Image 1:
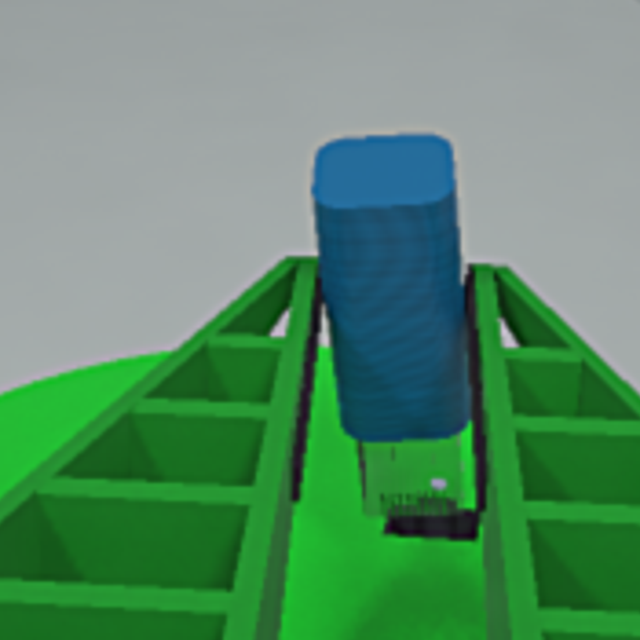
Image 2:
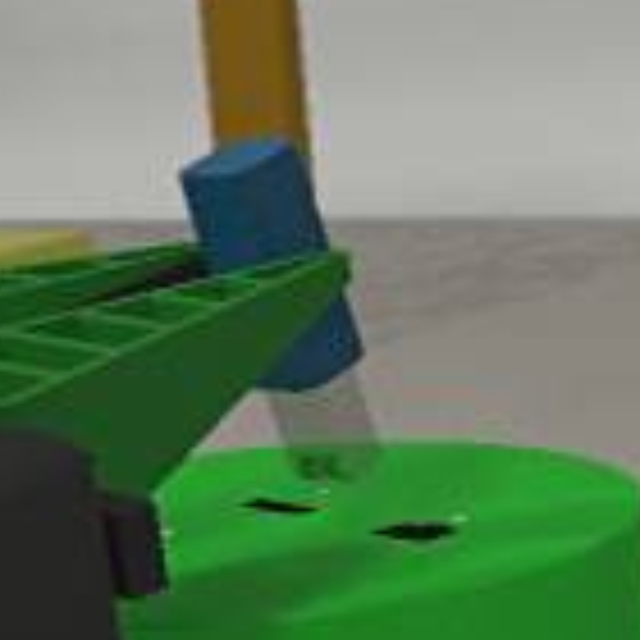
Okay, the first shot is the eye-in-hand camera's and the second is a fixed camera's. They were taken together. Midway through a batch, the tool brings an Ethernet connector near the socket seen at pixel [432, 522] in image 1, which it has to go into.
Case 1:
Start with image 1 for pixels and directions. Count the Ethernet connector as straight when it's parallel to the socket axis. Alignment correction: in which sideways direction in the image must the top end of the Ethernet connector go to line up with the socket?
Right
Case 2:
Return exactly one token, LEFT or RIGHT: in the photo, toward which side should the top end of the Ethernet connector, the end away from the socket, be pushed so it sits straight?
RIGHT
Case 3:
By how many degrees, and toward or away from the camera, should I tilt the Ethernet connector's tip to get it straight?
15 degrees, toward the camera.
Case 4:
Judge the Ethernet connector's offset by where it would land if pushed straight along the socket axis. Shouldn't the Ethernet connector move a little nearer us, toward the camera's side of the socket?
No
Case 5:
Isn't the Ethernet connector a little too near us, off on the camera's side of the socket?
Yes
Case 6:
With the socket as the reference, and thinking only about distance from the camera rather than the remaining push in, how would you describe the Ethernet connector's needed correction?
Further from the camera
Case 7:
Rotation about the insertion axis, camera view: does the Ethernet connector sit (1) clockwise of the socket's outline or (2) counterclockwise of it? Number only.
2
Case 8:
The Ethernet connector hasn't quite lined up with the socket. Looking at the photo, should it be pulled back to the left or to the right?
It should be pulled back to the right.
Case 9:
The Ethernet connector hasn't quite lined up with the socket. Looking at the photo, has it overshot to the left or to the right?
It has overshot to the left.
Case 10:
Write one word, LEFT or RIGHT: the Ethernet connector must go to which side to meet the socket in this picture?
RIGHT
